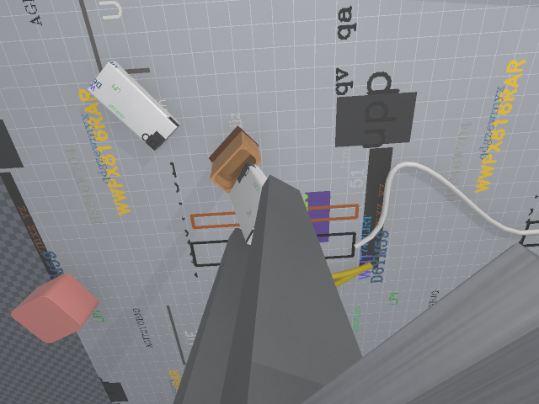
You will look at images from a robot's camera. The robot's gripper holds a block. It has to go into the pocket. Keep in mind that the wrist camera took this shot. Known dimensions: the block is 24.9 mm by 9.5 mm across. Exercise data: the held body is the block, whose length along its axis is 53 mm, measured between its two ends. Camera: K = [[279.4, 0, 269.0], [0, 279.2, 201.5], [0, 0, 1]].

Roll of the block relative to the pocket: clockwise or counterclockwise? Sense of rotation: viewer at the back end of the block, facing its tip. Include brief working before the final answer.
Across its tip, its midline runs from (234, 199) to (253, 164)
Matched to the pocket, that would run from (230, 197) to (257, 166)
So it's rolled about 14° counterclockwise
Answer: counterclockwise
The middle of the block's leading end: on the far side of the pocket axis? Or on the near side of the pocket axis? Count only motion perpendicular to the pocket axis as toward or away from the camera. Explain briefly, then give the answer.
Tip at (244, 182), pocket at (235, 170)
Gap along the axis ≈ 9.1 mm
Pushed straight in, it lands at (243, 175)
Its miss has a component of 6.1 px to the far side
Scale that way ≈ 1.45 px/mm
Offset = 6.1 / 1.45 = 4.2 mm
Answer: far side
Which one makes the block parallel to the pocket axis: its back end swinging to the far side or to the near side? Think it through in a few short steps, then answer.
Tip at (244, 182)
30 mm back along its center line: (255, 202)
If it were straight, that would be at (245, 206)
The difference has a component of 3.4 px to the near side
At about 1.67 px/mm, that's 3.4 / 1.67 = 2.0 mm
Its back end leans asin(2.0 / 30) = 4° that way, so its tip points to the far side
Answer: far side
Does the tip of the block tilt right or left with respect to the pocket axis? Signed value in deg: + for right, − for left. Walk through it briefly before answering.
Tip at (244, 182)
30 mm back along its center line: (255, 202)
If it were straight, that would be at (245, 206)
The difference has a component of 9.6 px right
At about 1.93 px/mm, that's 9.6 / 1.93 = 5.0 mm
Its back end leans asin(5.0 / 30) = 10° that way, so its tip points left
Answer: -10
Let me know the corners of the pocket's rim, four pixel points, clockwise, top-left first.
(242, 146), (258, 160), (228, 191), (212, 179)
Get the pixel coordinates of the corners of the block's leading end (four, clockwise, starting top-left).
(246, 160), (260, 167), (241, 201), (228, 196)
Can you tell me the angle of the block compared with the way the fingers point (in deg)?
16 deg
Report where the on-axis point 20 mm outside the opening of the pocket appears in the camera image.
(235, 183)
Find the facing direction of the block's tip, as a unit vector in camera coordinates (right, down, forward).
[-0.27, -0.42, 0.87]
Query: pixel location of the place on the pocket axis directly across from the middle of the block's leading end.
(235, 175)
